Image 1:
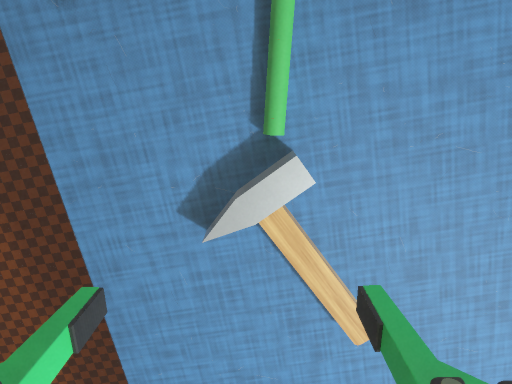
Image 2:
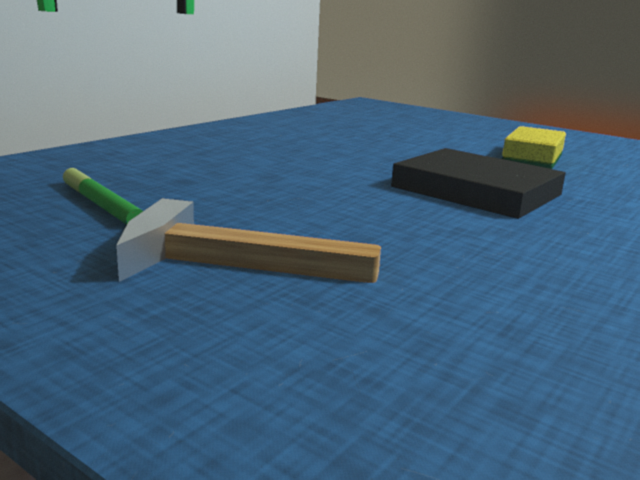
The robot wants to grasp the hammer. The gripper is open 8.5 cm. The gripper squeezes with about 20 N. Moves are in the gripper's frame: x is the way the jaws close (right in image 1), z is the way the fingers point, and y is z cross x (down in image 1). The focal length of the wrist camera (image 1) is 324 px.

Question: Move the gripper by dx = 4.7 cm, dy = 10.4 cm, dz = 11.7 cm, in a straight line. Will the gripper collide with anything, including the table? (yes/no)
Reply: no
